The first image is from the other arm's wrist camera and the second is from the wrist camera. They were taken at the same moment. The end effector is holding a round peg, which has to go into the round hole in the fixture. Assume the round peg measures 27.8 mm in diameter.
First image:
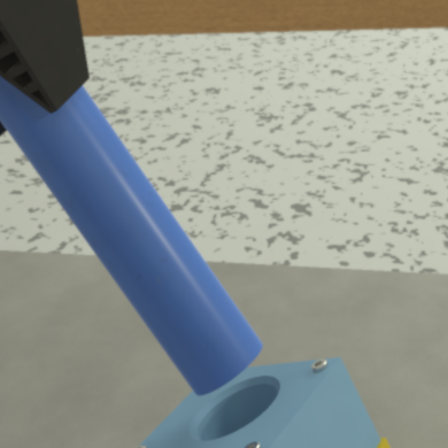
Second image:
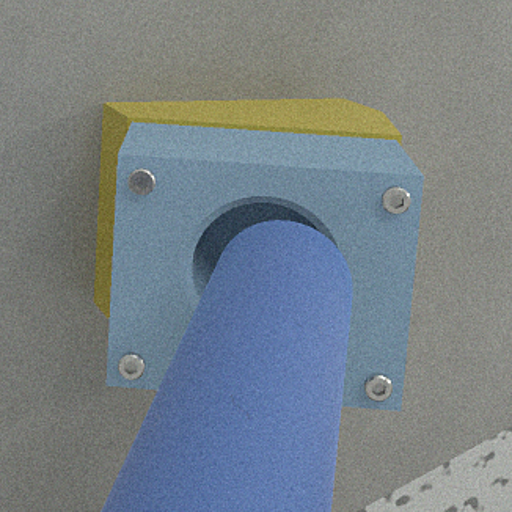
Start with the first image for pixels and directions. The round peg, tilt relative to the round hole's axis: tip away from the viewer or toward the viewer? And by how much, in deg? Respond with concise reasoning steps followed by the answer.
Tip at (228, 367)
50 mm back along its center line: (145, 249)
If it were straight, that would be at (163, 241)
The difference has a component of 3.0 px away from the viewer
At about 0.6 px/mm, that's 3.0 / 0.6 = 5.0 mm
Its rear end leans asin(5.0 / 50) = 6° that way, so its tip points toward the viewer
So: toward, 6 degrees
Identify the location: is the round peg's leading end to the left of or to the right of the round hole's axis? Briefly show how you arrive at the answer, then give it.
Tip at (228, 367), round hole at (234, 406)
Gap along the axis ≈ 13.8 mm
Pushed straight in, it lands at (246, 401)
Its miss has a component of 12.7 px to the right
Scale that way ≈ 2.99 px/mm
Offset = 12.7 / 2.99 = 4.2 mm
So: right
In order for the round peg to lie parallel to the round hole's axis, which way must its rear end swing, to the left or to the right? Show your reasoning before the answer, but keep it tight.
Tip at (228, 367)
50 mm back along its center line: (145, 249)
If it were straight, that would be at (163, 241)
The difference has a component of 19.6 px to the left
At about 3.1 px/mm, that's 19.6 / 3.1 = 6.3 mm
Its rear end leans asin(6.3 / 50) = 7° that way, so its tip points to the right
So: right
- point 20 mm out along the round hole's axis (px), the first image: (209, 358)
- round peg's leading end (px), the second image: (283, 285)
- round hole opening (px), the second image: (262, 273)
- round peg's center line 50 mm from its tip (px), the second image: (250, 405)
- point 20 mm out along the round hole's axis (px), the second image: (266, 308)
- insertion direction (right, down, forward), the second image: [0.08, -0.15, 0.99]
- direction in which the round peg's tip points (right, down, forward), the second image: [0.24, -0.17, 0.96]
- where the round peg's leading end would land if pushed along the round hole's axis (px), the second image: (279, 263)
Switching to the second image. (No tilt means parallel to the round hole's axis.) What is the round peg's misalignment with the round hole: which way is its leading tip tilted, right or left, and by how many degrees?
Right, 9 degrees
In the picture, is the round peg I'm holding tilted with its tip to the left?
No
